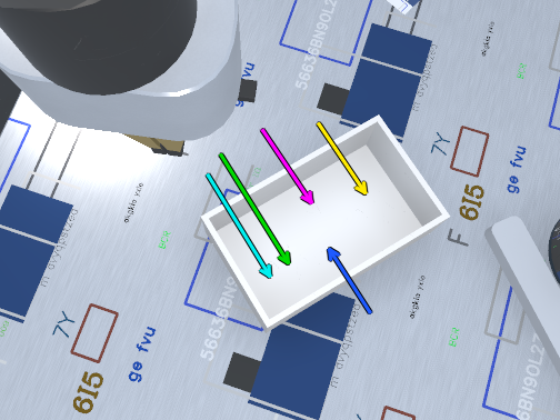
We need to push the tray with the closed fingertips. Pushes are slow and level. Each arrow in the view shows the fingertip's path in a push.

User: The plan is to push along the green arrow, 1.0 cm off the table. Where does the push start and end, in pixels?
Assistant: From [221, 154] to [288, 262]

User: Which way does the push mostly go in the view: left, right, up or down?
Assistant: down

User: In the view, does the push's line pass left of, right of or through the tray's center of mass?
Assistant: Left of it

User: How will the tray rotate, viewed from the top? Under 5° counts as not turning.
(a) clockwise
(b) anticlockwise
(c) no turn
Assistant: b
